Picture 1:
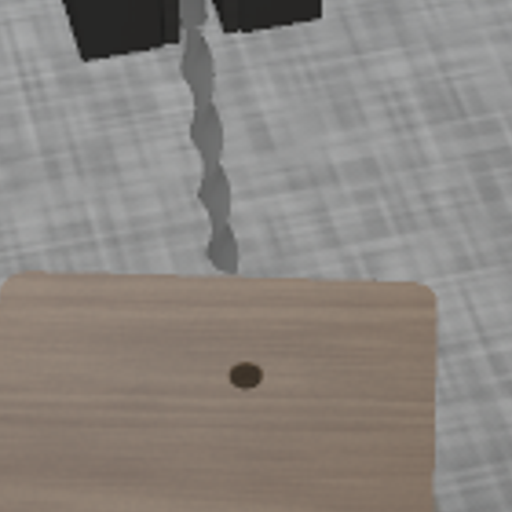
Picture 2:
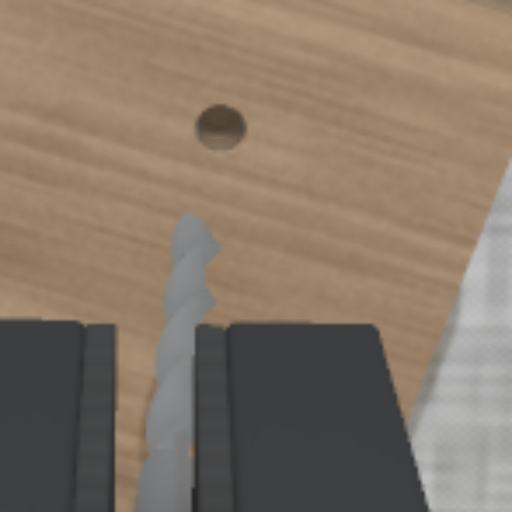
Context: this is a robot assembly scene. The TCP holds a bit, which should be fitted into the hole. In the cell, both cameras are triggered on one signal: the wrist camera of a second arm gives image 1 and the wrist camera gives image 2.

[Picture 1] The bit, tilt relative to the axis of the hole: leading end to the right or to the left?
right
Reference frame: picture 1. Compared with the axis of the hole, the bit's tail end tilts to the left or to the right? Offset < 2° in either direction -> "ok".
left
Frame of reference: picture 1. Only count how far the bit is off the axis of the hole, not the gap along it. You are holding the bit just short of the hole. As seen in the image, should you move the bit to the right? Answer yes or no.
Yes
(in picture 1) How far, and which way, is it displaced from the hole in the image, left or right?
1.8 mm left
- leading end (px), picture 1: x=224, y=266
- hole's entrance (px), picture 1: x=245, y=375
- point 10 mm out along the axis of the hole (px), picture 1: x=243, y=314
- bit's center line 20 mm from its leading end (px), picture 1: x=205, y=127
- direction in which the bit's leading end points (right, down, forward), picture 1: [0.06, 0.67, 0.74]
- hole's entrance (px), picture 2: x=220, y=130
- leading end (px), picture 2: x=198, y=232
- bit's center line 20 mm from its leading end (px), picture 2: x=183, y=362
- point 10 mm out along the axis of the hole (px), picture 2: x=223, y=183
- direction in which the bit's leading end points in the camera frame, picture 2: [0.08, -0.25, 0.96]
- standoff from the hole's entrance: 18.2 mm
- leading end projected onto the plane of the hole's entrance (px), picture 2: x=195, y=130
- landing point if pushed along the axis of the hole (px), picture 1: x=229, y=379
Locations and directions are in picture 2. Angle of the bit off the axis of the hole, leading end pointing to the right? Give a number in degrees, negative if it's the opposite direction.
+3.2
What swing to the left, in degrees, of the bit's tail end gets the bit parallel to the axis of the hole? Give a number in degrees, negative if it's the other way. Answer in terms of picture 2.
-3.2
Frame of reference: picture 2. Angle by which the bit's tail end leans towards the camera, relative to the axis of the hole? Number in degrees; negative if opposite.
+1.8
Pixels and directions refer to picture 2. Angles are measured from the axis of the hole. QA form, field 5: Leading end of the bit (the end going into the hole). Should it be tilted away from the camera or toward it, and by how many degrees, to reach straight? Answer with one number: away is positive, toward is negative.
-1.8°
